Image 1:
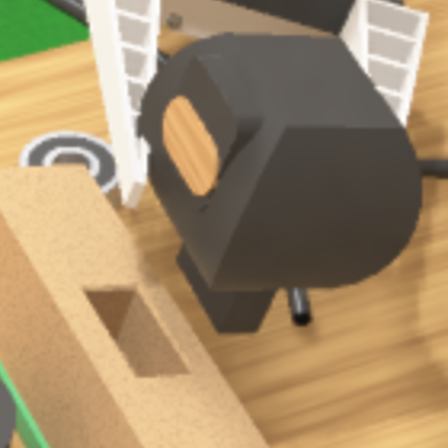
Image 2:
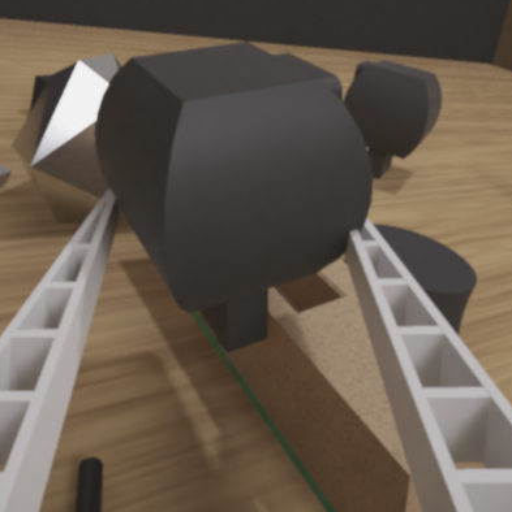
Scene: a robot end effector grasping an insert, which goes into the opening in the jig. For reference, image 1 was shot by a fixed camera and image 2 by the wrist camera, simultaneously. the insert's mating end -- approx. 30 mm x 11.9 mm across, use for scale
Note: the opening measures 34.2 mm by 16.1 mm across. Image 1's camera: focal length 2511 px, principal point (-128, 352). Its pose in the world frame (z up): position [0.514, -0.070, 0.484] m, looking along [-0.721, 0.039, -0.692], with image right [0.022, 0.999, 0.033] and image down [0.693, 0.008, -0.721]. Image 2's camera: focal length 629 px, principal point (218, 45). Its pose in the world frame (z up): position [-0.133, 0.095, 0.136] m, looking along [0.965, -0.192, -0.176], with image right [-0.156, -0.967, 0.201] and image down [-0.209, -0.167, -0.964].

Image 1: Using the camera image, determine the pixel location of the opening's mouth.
(137, 329)
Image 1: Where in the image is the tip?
(215, 297)
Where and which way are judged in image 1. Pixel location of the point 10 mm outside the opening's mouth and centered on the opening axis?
(148, 300)
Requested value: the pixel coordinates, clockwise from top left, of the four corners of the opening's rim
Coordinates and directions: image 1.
(84, 289), (137, 285), (192, 371), (138, 375)
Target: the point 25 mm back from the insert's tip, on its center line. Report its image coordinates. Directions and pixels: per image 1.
(247, 226)
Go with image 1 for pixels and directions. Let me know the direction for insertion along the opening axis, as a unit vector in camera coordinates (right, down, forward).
[-0.22, 0.75, 0.62]
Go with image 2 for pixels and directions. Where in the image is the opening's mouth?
(288, 269)
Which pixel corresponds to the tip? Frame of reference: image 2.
(223, 313)
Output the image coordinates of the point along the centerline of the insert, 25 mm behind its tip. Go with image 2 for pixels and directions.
(222, 234)
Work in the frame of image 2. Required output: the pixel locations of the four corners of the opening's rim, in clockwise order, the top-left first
(239, 247), (280, 236), (342, 294), (297, 310)
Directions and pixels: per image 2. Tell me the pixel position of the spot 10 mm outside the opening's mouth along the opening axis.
(290, 242)
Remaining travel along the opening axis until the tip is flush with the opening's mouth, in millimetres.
1 mm
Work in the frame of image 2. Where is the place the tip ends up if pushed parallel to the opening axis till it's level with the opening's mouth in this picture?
(223, 315)
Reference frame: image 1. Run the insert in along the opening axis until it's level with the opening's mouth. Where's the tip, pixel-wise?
(214, 299)
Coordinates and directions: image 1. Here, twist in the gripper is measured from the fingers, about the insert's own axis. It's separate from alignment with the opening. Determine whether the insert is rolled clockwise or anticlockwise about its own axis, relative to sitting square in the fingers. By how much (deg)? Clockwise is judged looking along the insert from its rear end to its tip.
25.0 deg anticlockwise
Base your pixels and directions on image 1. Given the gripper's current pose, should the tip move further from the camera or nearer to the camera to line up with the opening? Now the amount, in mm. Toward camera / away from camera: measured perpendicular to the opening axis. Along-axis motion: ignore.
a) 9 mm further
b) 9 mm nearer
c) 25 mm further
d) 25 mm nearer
d
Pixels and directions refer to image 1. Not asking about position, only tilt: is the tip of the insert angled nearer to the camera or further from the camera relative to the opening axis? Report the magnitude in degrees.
0.0 deg
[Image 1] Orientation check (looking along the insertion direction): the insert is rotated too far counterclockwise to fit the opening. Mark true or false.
False
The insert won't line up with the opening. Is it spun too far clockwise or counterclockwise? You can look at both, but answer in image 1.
It's spun 2.6° too far clockwise.
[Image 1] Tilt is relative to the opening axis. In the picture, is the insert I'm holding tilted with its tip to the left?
Yes
